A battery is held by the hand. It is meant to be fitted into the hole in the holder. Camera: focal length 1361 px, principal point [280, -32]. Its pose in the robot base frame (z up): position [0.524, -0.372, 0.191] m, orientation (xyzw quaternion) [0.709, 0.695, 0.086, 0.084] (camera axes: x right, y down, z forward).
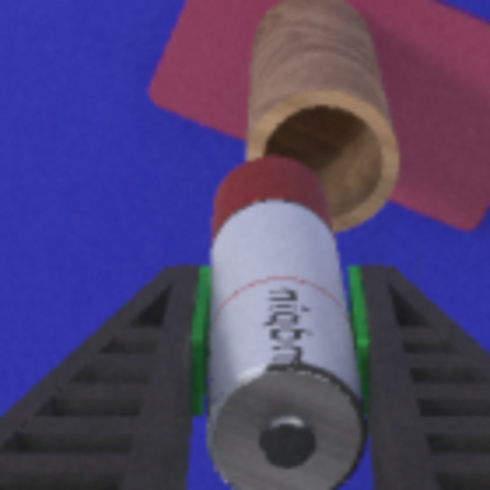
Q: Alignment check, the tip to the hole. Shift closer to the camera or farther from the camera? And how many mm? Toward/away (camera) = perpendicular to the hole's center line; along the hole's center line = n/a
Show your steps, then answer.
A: Tip at [270, 209], hole at [322, 162]
Gap along the axis ≈ 23.0 mm
Pushed straight in, it lands at [271, 141]
Its miss has a component of 23.1 px closer to the camera
Scale that way ≈ 6.69 px/mm
Offset = 23.1 / 6.69 = 3.5 mm
Final answer: 3.5 mm farther

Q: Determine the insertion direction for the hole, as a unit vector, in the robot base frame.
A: [0.00, 0.00, -1.00]

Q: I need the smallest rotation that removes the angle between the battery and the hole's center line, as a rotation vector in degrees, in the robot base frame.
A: [2, 1, 0]

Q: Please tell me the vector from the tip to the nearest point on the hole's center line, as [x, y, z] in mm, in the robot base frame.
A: [3.3, 7.2, 0.0]

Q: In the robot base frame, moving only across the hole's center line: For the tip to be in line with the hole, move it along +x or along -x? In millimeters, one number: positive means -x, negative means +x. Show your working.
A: Move right ≈ 7.1 mm, along [-0.03, 1.00, 0.00]
Move farther from the camera ≈ 3.5 mm, along [1.00, 0.03, 0.00]
x: 7.1 × -0.03 + 3.5 × 1.0 = 3.3 mm
Final answer: -3.3

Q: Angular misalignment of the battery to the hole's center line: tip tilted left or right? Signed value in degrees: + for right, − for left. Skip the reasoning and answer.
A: -2

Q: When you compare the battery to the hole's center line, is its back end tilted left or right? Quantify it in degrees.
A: 2° right

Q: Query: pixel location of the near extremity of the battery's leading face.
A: [268, 155]

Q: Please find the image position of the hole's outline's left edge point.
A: [262, 165]

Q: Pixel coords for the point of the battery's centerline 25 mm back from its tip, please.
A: [277, 304]

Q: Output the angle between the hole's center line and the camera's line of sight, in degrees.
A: 22

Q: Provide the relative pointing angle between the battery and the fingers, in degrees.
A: 3

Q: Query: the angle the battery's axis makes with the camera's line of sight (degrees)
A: 23

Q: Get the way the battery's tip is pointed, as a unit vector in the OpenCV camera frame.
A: [-0.04, -0.23, 0.97]

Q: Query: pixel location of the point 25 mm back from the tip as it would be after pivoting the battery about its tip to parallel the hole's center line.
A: [270, 306]
